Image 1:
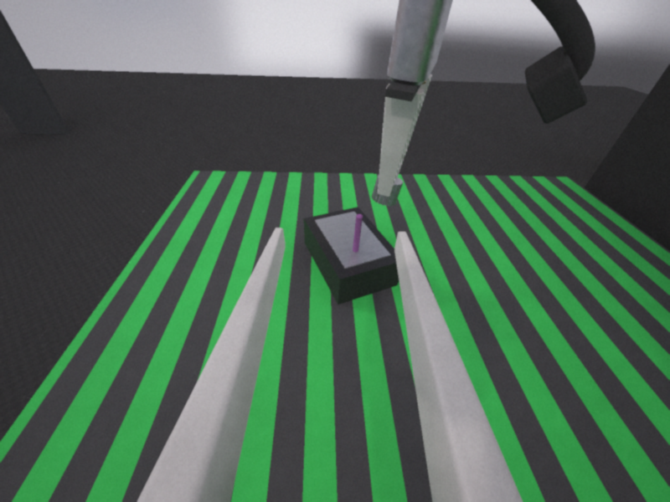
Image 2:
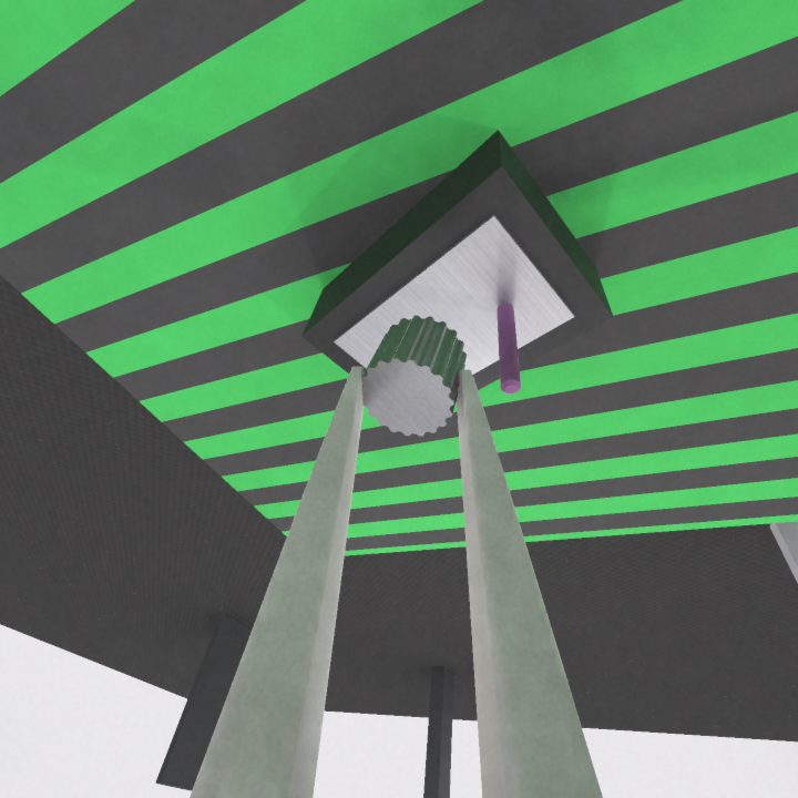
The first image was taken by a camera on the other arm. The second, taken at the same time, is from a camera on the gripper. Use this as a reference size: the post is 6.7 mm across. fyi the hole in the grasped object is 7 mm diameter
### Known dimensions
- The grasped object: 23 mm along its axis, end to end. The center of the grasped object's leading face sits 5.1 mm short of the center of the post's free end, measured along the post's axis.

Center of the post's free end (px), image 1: (359, 215)
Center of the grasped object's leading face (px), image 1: (383, 199)
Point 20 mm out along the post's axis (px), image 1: (361, 197)
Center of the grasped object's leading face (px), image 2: (423, 353)
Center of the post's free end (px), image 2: (510, 389)
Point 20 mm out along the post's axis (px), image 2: (514, 435)
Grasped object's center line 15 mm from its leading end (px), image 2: (412, 382)
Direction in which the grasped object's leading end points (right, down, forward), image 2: [0.26, -0.61, 0.75]
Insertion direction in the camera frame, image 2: [0.12, -0.71, 0.70]
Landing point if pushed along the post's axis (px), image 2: (425, 343)
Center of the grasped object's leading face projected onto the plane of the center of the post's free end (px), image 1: (382, 204)
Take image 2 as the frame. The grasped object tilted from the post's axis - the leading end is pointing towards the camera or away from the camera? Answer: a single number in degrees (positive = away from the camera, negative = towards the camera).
7
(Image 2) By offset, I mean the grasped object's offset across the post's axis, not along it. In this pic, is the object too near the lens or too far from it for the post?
Too near
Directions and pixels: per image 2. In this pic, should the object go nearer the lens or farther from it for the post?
Farther
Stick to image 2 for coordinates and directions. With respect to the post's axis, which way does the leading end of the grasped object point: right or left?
Right
